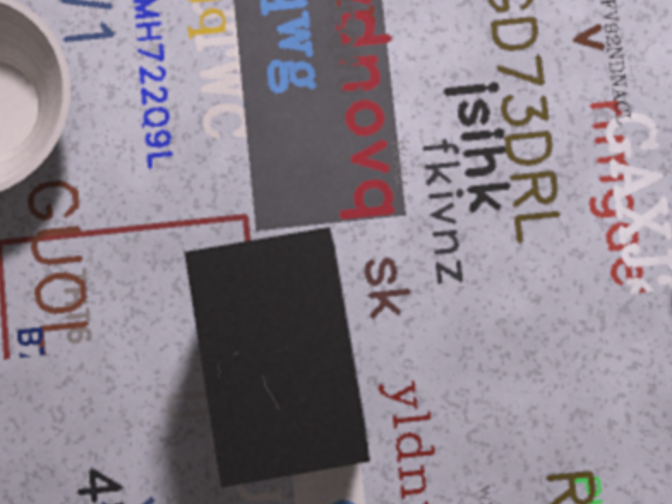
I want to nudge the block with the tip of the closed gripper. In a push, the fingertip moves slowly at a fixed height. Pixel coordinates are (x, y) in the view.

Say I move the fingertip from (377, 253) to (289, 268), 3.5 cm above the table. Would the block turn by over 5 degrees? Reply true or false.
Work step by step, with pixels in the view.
In the view, it goes mostly left.
The center of mass is at (285, 351).
The push's line passes above the center of mass.
Pushing left, above the center of mass, turns it counterclockwise.
Answer: true
